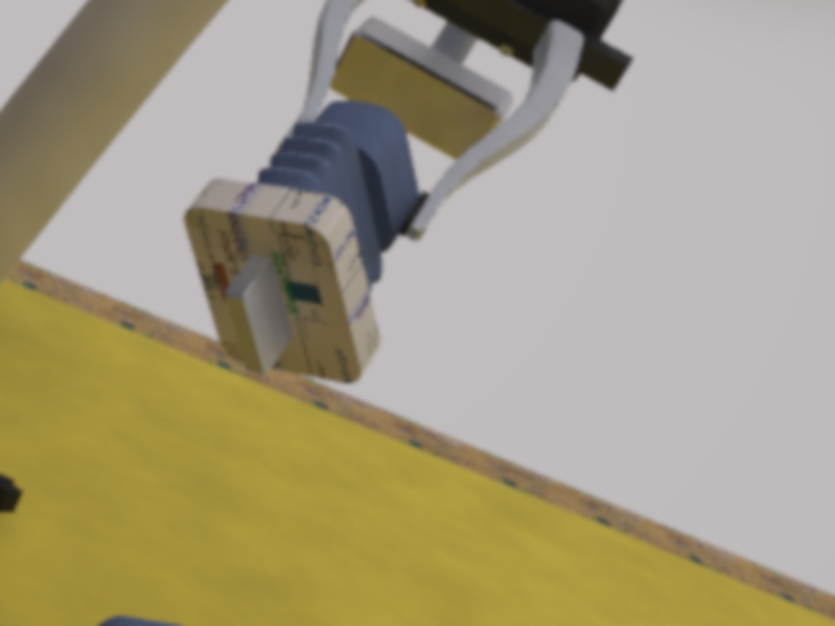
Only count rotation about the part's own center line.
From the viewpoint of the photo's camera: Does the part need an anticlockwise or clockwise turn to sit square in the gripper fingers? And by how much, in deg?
31° clockwise
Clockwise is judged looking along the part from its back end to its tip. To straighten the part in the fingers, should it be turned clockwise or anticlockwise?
anticlockwise
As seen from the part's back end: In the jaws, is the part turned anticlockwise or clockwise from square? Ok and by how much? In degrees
31° clockwise
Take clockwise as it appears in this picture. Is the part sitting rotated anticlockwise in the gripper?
yes
